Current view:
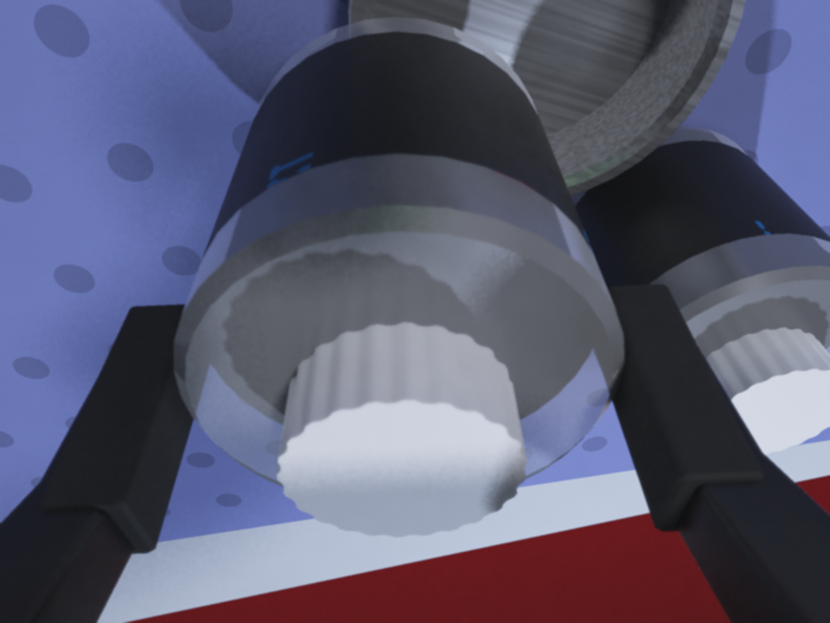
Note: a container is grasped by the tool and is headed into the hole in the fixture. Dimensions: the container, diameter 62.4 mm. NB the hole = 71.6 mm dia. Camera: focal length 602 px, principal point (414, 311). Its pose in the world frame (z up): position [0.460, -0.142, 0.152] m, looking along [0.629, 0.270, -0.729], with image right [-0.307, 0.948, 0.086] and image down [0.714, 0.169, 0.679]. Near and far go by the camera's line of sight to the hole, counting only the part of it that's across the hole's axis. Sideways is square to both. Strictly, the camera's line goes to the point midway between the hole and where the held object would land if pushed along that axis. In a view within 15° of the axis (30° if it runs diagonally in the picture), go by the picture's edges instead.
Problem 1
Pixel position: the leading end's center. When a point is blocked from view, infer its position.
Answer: (397, 165)

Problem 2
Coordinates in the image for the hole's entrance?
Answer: (548, 35)

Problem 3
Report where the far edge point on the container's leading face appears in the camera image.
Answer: (444, 261)

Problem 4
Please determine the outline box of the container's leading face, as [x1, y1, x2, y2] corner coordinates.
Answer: [262, 25, 530, 268]

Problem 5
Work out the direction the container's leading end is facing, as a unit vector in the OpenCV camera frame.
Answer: [-0.03, -0.68, 0.73]

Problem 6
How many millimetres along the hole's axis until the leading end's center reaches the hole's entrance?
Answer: 8 mm

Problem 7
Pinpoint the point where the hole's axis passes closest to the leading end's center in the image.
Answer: (558, 49)

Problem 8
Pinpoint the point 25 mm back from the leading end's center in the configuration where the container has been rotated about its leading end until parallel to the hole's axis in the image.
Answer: (406, 231)

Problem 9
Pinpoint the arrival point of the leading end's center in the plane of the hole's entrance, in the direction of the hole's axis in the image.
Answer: (395, 148)

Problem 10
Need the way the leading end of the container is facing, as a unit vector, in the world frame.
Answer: [-0.02, 0.05, -1.00]

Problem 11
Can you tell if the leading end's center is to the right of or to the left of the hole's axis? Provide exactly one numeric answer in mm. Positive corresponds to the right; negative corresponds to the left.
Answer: -38

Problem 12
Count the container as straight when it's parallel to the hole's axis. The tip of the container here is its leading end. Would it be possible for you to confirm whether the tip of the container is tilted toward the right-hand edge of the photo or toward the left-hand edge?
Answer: It is tilted toward the right-hand edge.

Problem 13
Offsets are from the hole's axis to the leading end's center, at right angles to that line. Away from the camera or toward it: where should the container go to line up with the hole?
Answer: Toward it

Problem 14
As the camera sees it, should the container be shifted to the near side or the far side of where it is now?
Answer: the near side

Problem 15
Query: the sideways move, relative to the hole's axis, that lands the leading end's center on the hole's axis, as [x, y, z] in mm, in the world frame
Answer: [-32.4, 23.0, 0.0]

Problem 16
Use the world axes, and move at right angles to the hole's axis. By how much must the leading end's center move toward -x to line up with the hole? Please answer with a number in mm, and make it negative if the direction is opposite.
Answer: 32

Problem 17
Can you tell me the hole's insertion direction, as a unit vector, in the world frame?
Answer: [0.00, 0.00, -1.00]

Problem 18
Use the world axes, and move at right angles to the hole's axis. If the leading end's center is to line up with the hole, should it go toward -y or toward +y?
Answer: +y
